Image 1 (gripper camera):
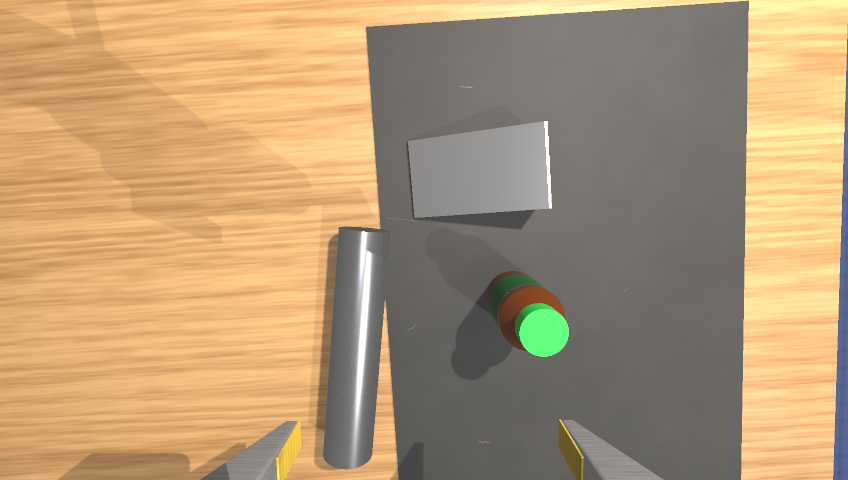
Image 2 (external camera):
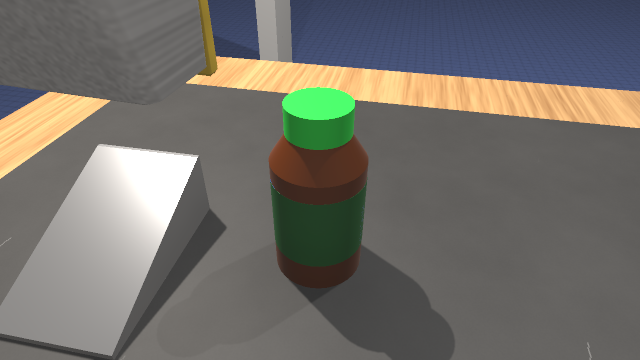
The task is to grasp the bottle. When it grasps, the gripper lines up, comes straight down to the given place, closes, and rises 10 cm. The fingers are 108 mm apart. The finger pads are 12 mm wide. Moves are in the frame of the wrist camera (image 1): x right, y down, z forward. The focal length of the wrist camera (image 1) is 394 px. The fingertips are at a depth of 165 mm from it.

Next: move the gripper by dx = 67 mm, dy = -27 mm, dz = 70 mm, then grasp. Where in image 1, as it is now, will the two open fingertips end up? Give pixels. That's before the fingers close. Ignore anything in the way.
(448, 331) and (629, 330)

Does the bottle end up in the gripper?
Yes

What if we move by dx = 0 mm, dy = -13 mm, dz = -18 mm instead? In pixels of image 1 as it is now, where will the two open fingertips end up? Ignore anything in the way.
(285, 422) and (574, 421)

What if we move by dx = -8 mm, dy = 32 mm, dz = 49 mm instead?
(315, 449) and (513, 448)

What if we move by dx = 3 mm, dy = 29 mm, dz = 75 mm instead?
(343, 420) and (520, 419)

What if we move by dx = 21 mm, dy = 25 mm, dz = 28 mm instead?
(362, 457) and (582, 456)

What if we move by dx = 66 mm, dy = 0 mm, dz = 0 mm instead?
(458, 433) and (717, 432)

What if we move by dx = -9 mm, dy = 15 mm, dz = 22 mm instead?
(295, 442) and (523, 441)

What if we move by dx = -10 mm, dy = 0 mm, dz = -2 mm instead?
(275, 435) and (535, 434)

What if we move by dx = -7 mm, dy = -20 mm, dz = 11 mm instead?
(293, 378) and (534, 376)
